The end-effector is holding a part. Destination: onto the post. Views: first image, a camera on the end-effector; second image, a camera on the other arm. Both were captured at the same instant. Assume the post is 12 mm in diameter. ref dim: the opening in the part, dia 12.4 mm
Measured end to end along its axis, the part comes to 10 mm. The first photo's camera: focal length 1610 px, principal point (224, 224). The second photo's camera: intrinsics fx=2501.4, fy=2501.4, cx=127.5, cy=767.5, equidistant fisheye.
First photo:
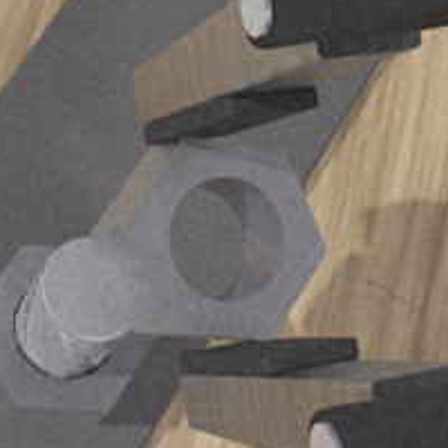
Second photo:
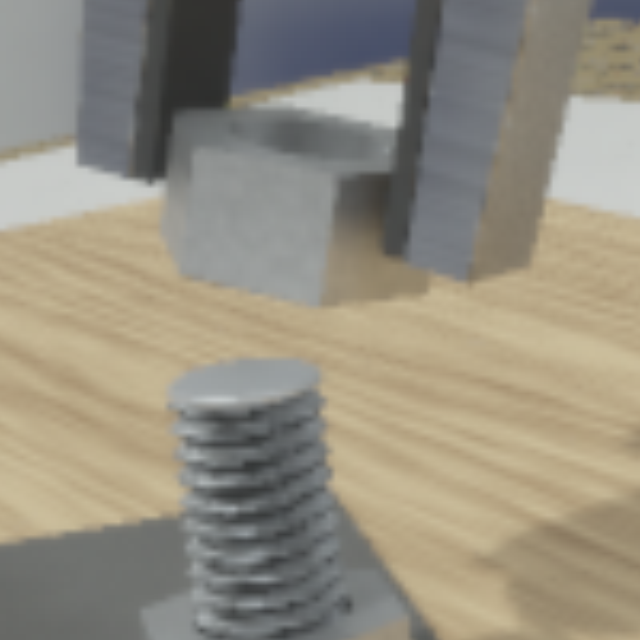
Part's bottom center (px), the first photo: (190, 245)
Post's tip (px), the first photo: (95, 287)
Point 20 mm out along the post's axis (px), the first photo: (133, 234)
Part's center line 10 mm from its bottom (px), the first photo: (226, 239)
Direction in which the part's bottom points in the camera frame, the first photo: [-0.38, 0.07, 0.92]
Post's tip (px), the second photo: (243, 376)
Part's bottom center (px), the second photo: (291, 265)
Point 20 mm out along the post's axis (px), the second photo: (210, 113)
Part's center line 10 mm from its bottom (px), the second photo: (308, 140)
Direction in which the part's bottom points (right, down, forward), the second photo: [-0.11, 0.88, 0.46]
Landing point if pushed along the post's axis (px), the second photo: (300, 343)
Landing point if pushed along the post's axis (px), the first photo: (176, 261)

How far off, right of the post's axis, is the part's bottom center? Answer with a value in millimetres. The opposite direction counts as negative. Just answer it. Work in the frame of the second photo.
5

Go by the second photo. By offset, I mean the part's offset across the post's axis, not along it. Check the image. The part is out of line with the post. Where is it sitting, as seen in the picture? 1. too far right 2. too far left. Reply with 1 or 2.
1

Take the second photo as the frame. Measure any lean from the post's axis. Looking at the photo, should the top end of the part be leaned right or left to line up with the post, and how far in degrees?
Left, 13.7°

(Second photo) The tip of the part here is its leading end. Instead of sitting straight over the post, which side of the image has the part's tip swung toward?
Left

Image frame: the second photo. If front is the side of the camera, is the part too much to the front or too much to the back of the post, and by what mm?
Too much to the back, 8 mm.

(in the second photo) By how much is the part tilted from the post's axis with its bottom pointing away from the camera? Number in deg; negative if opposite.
4.2

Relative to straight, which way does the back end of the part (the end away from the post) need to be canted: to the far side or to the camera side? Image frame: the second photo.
Far side
